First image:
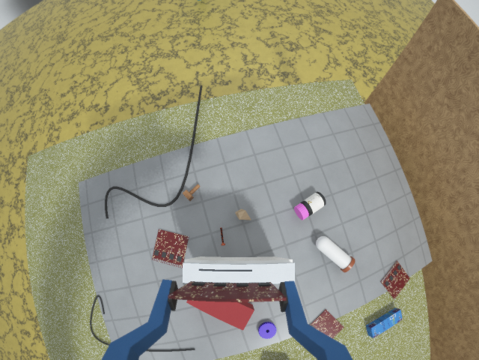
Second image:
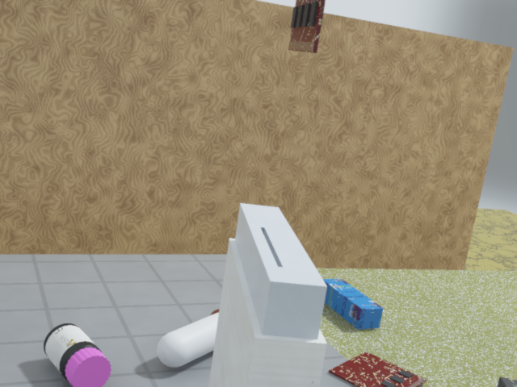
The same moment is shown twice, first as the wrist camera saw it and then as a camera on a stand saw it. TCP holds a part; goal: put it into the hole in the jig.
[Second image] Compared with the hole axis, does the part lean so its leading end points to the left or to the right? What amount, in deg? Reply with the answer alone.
0.1° left
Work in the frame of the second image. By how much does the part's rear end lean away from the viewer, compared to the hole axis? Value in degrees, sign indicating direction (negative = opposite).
-0.8
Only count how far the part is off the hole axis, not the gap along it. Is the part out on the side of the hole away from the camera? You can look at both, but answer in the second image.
Yes
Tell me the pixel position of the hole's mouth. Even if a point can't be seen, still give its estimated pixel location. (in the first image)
[225, 270]
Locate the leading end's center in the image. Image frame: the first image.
[230, 283]
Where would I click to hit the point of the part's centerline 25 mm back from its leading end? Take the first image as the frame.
[229, 289]
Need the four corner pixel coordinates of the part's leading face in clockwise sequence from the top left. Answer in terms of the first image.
[192, 281], [269, 282], [269, 284], [192, 283]
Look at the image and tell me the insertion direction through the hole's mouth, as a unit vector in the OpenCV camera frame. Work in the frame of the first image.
[-0.01, 0.29, 0.96]
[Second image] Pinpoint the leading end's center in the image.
[301, 51]
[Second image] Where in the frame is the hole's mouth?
[270, 245]
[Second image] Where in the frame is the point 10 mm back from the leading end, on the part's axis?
[304, 27]
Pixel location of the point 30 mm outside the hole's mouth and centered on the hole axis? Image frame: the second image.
[280, 179]
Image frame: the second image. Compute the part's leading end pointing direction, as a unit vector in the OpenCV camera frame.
[-0.14, 0.96, 0.22]
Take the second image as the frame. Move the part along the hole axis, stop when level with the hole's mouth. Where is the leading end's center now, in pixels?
[271, 240]
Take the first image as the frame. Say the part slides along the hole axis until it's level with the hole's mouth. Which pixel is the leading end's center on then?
[232, 272]
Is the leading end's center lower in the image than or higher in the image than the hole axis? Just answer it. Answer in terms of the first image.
Lower
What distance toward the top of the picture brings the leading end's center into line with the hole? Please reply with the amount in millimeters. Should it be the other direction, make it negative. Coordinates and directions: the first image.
1.6
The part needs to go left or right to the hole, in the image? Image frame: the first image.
Left
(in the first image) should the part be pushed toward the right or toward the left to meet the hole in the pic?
toward the left
